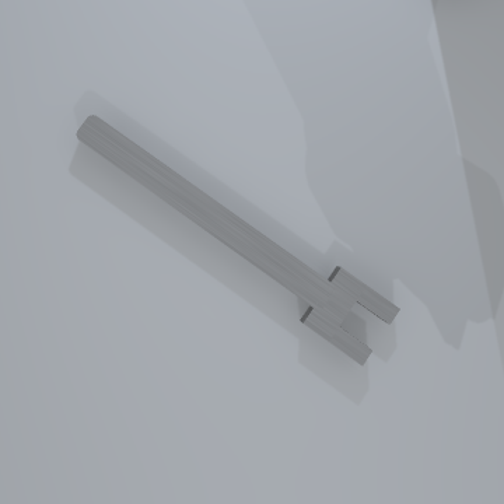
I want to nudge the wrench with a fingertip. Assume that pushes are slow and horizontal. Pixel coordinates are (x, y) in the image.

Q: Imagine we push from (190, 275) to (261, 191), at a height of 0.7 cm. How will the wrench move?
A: It slides, and turns clockwise by about 25° (seen from above).
